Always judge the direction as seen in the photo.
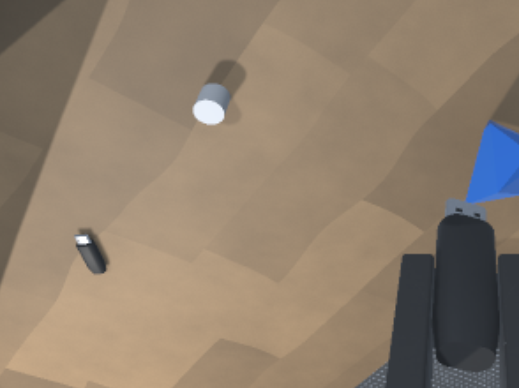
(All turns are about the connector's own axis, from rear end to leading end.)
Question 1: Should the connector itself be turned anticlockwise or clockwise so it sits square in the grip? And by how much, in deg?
Anticlockwise, 20°
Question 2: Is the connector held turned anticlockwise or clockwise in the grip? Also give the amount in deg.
Clockwise, 20°
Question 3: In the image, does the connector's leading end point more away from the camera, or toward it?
Away
